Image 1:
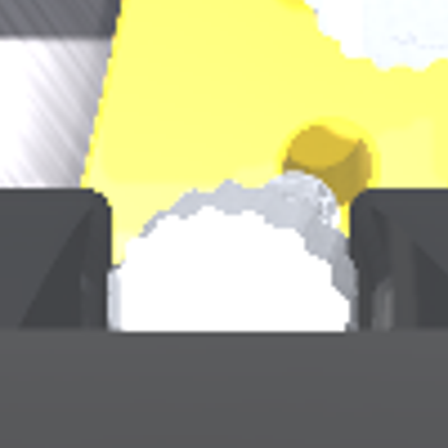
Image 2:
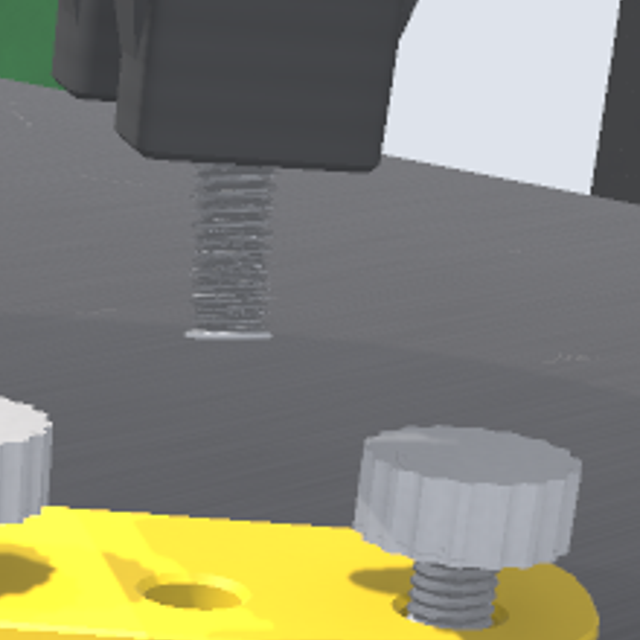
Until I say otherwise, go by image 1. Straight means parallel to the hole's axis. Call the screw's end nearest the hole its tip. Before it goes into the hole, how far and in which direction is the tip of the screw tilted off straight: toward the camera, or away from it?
3° away from the camera

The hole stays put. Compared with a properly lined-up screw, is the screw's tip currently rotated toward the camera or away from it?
The tip is rotated 3° away from the camera.

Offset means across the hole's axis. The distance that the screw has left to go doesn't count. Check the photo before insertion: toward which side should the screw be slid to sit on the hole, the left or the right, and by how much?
The right, 2.8 mm

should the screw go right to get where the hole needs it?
yes

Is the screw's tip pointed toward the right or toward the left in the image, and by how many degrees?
Toward the right, 12°

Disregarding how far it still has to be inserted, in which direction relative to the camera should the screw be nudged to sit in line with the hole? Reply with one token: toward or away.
away

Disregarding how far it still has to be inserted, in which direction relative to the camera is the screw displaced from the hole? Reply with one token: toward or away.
toward

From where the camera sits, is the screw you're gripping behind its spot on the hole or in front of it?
In front
